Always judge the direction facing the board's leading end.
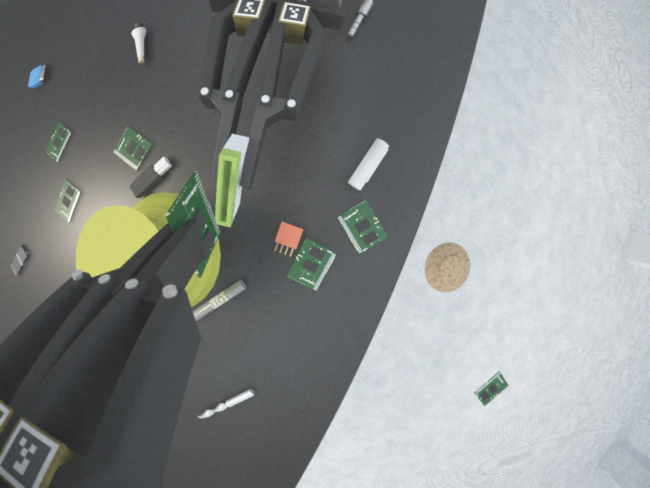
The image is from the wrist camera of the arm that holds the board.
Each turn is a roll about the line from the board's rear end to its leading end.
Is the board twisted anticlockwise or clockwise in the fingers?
Clockwise
